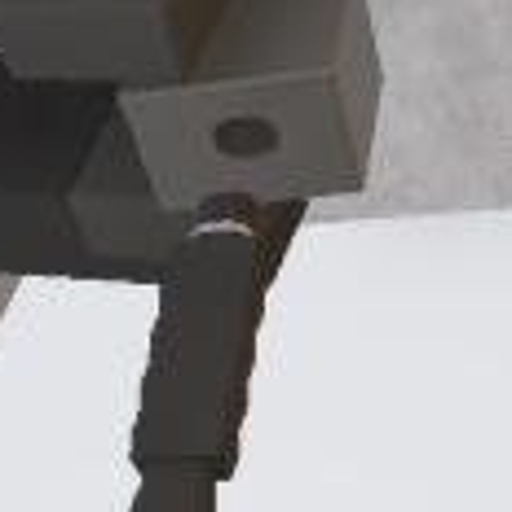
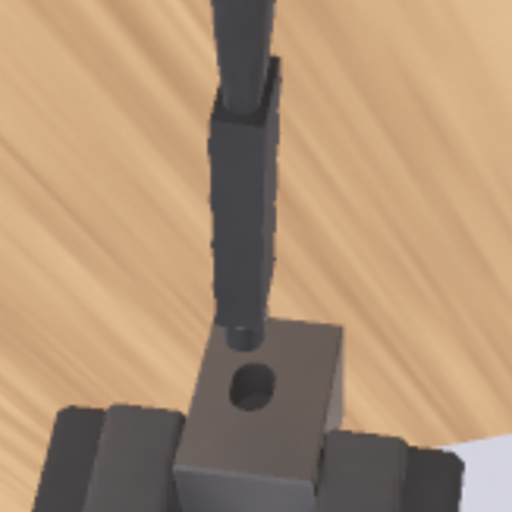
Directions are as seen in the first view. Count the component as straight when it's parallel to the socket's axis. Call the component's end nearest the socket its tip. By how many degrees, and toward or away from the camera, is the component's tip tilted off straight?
4.3 degrees, toward the camera.
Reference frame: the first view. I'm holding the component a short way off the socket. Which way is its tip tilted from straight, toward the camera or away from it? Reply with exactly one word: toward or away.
toward
